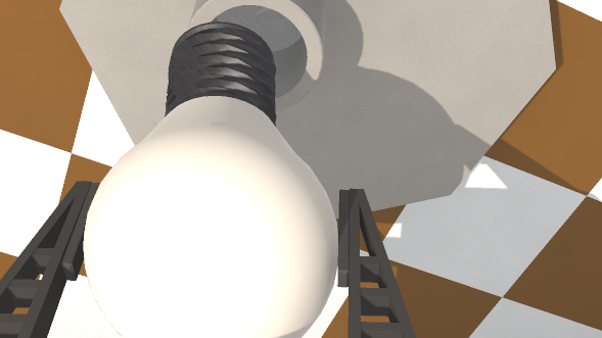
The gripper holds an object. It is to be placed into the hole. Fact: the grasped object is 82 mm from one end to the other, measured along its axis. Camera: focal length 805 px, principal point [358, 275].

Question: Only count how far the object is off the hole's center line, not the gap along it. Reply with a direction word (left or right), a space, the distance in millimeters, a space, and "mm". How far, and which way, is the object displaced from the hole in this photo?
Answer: left 7.1 mm

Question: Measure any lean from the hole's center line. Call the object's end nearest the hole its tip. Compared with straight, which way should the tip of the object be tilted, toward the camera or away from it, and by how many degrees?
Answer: Away from the camera, 10°

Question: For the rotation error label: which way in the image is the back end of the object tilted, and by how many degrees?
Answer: Right, 6°
